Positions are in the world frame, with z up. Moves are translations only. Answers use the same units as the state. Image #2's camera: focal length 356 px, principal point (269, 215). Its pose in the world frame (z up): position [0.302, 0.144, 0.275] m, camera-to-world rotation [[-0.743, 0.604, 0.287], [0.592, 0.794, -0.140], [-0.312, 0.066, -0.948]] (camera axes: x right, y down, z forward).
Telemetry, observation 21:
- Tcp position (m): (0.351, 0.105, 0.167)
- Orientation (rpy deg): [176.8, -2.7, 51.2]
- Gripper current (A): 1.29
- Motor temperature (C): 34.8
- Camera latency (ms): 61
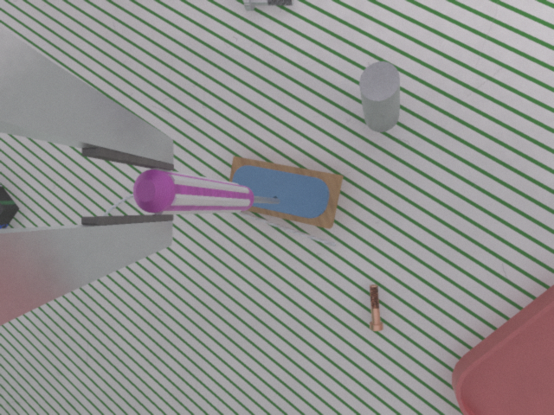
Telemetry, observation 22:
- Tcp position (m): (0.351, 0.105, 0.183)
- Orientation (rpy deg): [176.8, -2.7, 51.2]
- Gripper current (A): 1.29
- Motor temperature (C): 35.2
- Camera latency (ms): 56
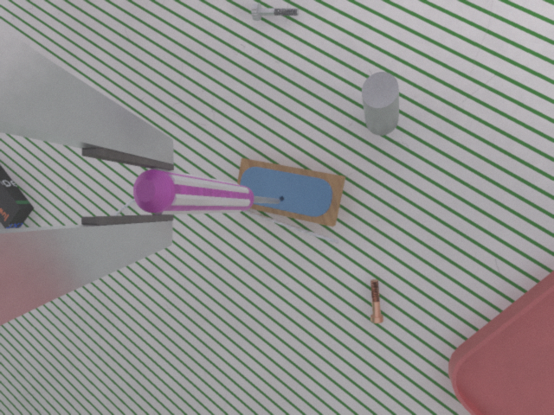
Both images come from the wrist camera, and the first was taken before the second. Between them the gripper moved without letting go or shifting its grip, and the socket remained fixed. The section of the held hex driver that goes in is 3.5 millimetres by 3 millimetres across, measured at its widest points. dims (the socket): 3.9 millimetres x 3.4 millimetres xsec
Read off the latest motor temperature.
35.2 C

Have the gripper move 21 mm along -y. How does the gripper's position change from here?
(0.000, -0.021, 0.000)

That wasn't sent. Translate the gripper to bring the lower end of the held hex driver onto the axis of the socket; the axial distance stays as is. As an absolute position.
(0.355, 0.101, 0.183)

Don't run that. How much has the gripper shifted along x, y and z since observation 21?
(0.000, 0.000, 0.016)
